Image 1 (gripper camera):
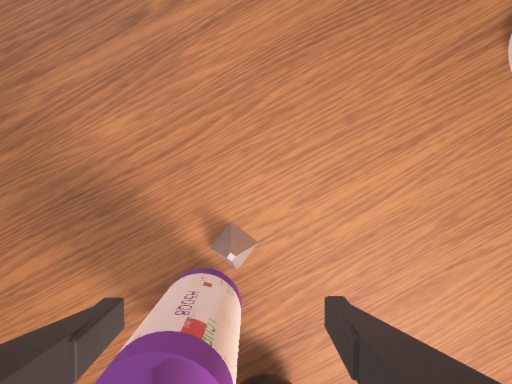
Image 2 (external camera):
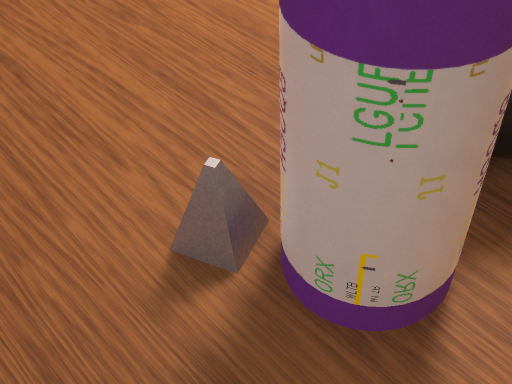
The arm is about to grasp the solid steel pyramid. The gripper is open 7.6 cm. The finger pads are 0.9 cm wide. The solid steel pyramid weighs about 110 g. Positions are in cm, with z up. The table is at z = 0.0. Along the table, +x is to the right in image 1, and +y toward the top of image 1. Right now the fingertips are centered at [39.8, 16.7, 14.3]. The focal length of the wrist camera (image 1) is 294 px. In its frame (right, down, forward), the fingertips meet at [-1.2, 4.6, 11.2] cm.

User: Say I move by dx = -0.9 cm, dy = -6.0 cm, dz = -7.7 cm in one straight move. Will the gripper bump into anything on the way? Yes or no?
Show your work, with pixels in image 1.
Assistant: Path of the gripper's tip: [224, 312] to [221, 352]
Height above the table: 14.3 cm to 6.6 cm
After 3.1 cm, a finger hits the bottle at [130, 356].
Answer: Yes
